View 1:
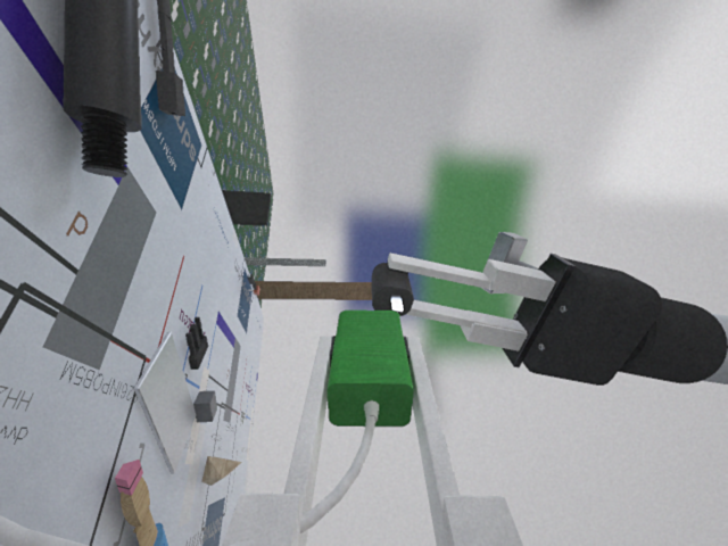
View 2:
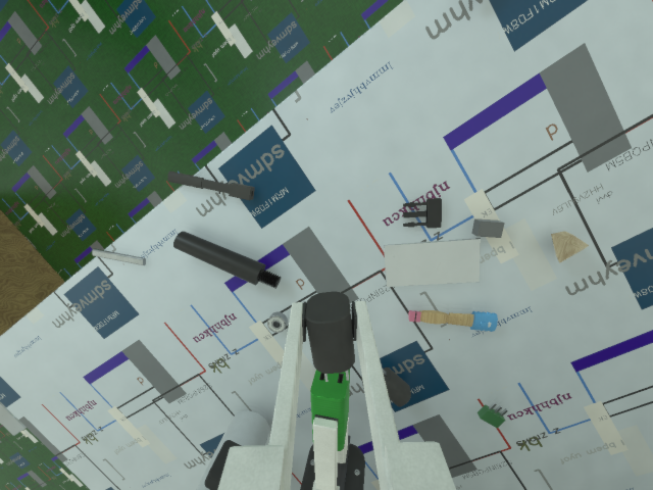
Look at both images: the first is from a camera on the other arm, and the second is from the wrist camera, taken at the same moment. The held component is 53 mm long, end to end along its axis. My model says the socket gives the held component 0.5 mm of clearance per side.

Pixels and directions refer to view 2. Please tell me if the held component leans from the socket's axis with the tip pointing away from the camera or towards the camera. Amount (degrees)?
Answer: Towards, 1°

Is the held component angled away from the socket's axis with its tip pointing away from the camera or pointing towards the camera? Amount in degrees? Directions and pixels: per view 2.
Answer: Towards, 1°

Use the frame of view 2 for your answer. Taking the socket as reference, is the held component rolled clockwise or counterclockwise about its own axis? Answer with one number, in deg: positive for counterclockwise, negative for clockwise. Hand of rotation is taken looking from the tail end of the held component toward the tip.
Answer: 11

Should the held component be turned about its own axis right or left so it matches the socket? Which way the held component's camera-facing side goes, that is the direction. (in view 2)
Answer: Left

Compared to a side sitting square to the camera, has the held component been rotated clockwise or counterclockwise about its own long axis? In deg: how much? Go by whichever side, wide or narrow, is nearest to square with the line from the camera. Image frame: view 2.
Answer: Clockwise, 5°

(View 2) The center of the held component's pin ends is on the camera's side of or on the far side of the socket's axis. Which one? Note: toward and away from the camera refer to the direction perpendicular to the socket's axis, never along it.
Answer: Camera's side

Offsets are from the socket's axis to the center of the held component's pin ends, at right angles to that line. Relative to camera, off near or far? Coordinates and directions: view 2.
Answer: Near

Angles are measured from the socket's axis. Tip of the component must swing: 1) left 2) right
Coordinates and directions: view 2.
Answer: 1

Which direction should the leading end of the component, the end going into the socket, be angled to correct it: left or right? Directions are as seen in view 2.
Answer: left
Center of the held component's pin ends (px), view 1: [395, 319]
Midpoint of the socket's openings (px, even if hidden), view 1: [370, 328]
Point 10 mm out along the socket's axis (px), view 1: [369, 318]
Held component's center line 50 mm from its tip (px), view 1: [389, 278]
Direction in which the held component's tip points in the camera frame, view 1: [0.00, 0.51, -0.86]
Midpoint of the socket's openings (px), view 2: [331, 376]
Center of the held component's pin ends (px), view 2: [337, 377]
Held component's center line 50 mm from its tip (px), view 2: [327, 309]
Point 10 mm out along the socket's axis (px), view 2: [331, 366]
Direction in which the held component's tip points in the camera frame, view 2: [0.12, 0.92, 0.38]
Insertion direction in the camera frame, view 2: [0.01, 0.91, 0.41]
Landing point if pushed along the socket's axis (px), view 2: [337, 399]
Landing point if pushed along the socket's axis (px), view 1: [398, 338]
